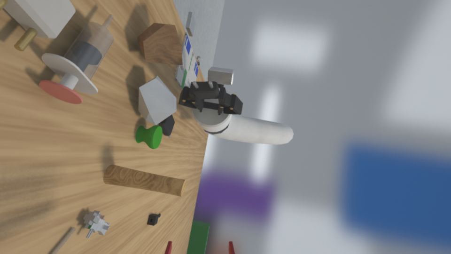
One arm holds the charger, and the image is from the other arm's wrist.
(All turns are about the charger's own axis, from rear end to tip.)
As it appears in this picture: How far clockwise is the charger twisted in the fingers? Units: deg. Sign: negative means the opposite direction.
-10

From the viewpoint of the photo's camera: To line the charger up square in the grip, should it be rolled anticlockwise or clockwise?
Clockwise
